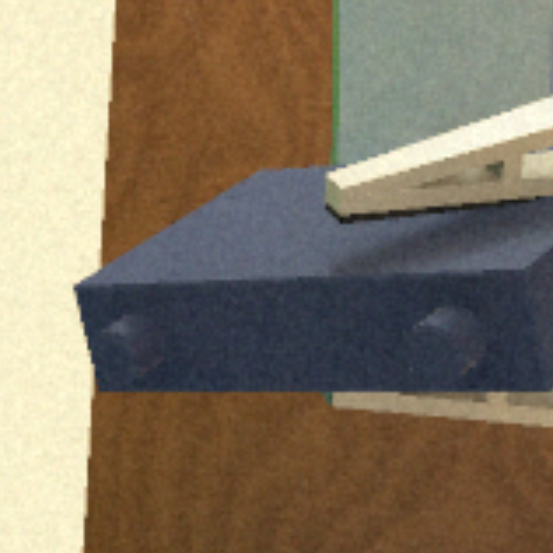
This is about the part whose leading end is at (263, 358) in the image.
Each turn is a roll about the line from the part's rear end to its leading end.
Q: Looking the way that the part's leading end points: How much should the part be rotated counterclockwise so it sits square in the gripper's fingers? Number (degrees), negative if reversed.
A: 16
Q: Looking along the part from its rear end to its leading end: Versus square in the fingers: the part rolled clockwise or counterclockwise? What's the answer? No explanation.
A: clockwise
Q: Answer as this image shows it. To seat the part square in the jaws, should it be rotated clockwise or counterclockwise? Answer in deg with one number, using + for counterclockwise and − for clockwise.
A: -16
